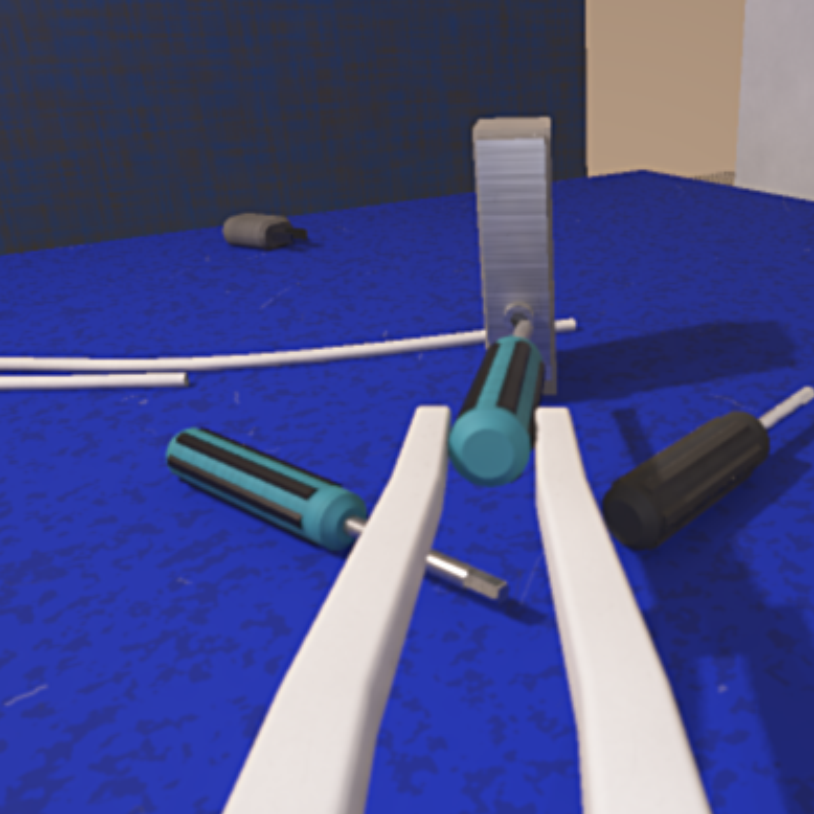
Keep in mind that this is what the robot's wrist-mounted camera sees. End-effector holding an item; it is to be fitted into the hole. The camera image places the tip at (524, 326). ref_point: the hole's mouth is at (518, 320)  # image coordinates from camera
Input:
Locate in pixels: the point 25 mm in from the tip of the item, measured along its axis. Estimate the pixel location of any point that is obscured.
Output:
(520, 342)

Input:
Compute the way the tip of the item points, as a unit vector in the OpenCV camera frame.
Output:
[0.01, -0.30, 0.95]

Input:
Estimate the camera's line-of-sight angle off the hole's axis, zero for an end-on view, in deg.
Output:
18

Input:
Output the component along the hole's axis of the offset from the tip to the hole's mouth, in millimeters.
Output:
9.6

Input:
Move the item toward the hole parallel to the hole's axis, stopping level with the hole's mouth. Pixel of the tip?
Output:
(525, 318)

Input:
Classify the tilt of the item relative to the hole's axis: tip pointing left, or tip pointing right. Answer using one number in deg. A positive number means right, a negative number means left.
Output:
2

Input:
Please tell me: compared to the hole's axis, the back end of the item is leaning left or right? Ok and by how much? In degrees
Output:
2 degrees left

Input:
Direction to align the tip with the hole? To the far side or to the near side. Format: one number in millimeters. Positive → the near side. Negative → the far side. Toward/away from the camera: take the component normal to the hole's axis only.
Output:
-0.9

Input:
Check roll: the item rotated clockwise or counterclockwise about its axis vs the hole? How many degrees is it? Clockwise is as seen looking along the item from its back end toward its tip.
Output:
Can't tell exactly from this view: probably between 26 degrees clockwise and 5 degrees counterclockwise. I'd look again from closer, or from another side.

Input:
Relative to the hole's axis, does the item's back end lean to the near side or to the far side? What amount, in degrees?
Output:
7 degrees to the near side

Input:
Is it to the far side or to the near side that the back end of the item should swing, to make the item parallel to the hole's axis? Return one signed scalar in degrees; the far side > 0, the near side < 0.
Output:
7
